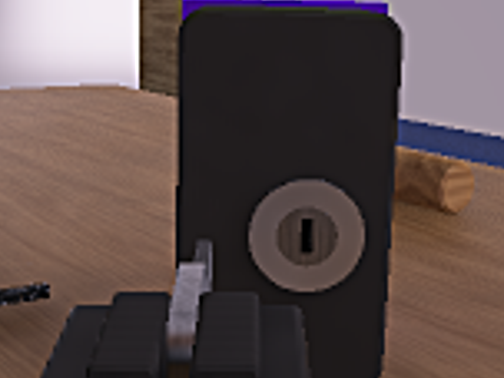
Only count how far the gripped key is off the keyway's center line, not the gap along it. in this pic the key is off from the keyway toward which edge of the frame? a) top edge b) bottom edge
a

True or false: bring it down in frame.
True

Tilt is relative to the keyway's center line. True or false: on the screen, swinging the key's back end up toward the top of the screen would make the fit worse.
False

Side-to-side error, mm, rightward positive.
-20.5 mm
